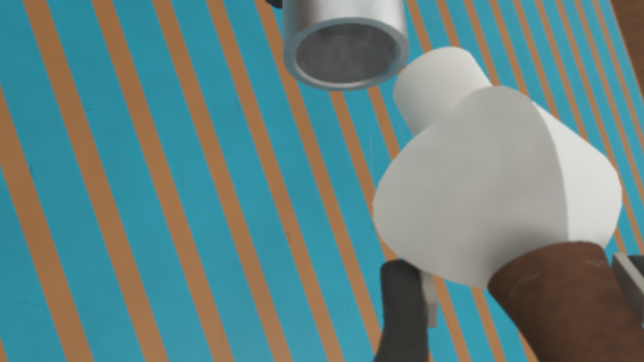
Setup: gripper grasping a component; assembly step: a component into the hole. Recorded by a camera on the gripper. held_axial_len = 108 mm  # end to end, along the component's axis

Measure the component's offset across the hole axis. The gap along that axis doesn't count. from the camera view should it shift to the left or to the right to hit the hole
to the left
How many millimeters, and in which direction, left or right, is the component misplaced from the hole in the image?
18.4 mm, right
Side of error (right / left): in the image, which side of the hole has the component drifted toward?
Right
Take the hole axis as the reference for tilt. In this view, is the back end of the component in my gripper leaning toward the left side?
No
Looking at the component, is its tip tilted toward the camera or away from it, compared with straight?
away
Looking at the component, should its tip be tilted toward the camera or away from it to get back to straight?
toward
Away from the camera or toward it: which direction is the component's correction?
Toward the camera.
